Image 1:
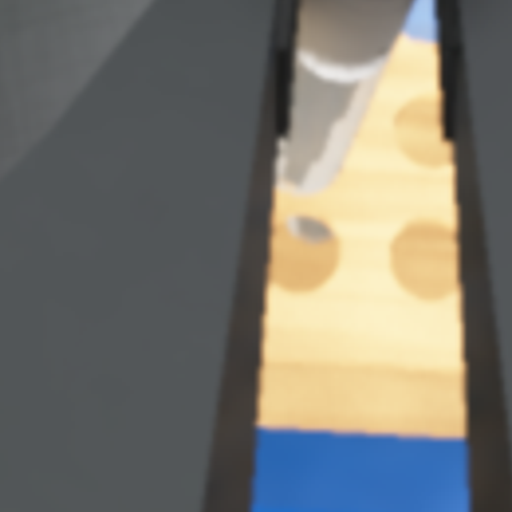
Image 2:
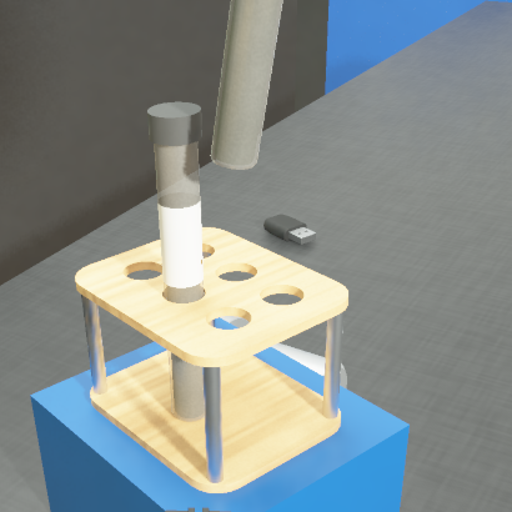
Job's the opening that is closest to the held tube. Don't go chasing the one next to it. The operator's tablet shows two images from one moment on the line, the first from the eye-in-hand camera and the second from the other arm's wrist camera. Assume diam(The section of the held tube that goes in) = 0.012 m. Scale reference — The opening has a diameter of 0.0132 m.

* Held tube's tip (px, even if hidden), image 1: [301, 151]
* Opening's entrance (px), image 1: [300, 250]
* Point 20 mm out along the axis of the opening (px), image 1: [296, 207]
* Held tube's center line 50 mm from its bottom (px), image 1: [344, 21]
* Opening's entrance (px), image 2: [228, 318]
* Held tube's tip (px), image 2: [233, 162]
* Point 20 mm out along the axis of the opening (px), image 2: [227, 254]
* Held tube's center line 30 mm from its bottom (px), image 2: [251, 40]
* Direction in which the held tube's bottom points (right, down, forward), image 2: [-0.11, 0.84, 0.54]
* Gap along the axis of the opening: 45.8 mm
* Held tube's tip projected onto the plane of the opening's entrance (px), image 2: [235, 318]
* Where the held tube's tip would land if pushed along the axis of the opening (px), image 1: [309, 259]
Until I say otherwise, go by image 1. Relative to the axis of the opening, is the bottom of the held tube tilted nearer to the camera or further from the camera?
Further
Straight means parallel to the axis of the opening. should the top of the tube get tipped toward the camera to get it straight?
no
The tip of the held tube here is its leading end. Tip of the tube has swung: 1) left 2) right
1
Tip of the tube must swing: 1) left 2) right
2
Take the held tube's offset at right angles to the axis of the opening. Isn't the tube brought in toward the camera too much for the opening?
Yes
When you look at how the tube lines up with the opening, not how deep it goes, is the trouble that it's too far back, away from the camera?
No
